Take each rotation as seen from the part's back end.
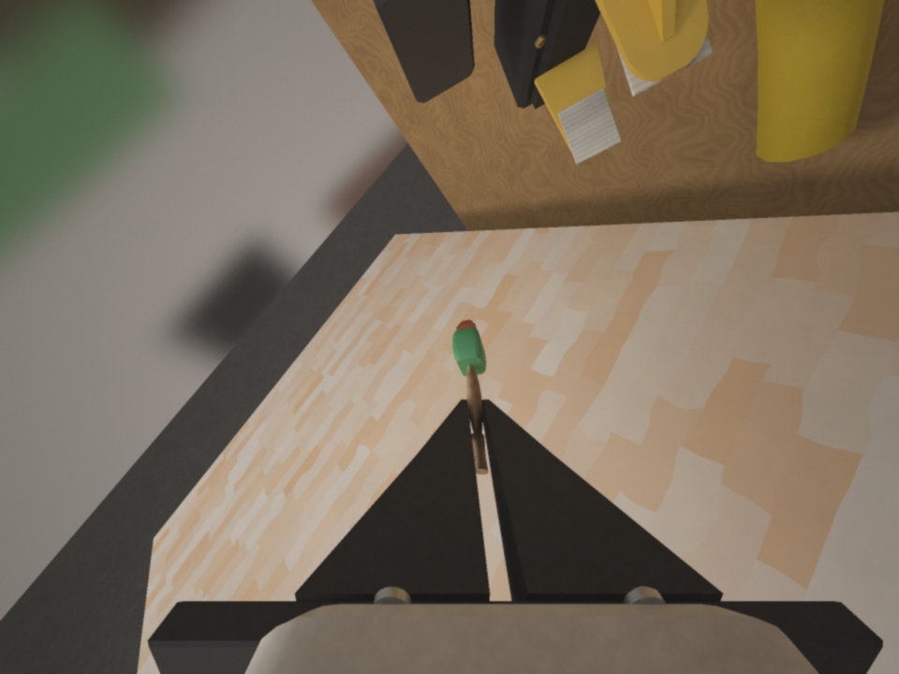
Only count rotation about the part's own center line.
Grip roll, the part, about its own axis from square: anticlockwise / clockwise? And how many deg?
Anticlockwise, 14 degrees

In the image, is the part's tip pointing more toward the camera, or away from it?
Away
